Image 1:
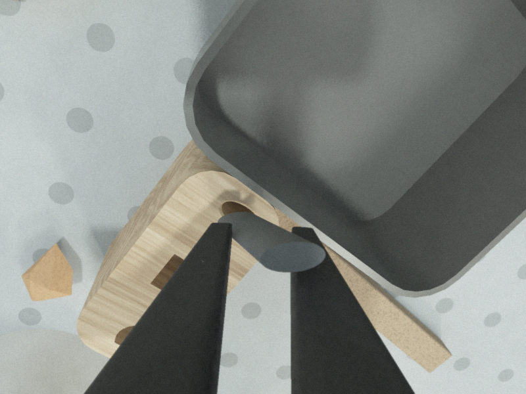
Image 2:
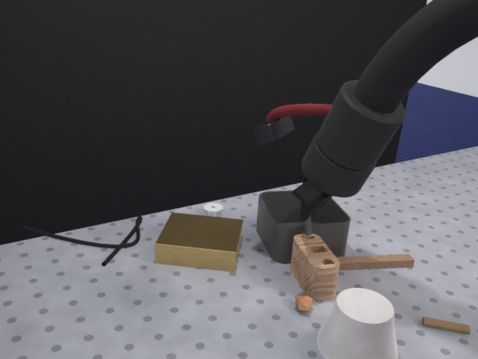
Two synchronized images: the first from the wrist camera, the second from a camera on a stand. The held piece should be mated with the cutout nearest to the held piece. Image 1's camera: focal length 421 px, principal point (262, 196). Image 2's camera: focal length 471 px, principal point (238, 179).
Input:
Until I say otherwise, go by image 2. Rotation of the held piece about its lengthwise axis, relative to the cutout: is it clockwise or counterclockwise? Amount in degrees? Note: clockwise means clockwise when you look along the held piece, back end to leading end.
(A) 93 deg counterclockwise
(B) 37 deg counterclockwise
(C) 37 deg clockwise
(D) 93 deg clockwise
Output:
B

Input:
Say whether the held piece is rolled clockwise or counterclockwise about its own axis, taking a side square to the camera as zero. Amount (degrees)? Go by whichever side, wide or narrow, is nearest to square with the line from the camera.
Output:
Unclear from this view: somewhere between 44 deg clockwise and 1 deg counterclockwise. A closer look or another angle would help.

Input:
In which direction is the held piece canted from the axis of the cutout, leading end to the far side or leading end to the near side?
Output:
near side

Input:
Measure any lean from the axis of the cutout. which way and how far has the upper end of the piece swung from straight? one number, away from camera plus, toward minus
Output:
+16°

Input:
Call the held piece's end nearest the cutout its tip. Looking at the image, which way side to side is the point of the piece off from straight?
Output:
Right

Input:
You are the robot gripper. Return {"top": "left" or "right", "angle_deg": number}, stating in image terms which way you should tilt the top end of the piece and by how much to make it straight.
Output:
{"top": "right", "angle_deg": 12}
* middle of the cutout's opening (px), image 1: (241, 217)
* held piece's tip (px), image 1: (239, 221)
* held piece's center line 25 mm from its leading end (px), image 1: (259, 234)
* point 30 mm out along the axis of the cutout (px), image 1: (249, 265)
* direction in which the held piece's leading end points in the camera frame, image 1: [-0.27, -0.08, 0.96]
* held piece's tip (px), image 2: (308, 234)
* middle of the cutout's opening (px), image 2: (309, 237)
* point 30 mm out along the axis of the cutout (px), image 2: (311, 217)
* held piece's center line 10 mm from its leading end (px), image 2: (308, 227)
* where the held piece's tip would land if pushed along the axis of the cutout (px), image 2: (308, 237)
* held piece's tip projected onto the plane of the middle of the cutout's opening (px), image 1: (238, 216)

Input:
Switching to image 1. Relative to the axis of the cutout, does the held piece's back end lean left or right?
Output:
right

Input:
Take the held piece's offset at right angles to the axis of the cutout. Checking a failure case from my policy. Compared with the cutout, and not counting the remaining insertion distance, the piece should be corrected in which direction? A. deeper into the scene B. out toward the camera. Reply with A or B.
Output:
A

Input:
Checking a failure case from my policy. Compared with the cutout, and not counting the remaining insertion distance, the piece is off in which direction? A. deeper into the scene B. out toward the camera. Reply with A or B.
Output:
B
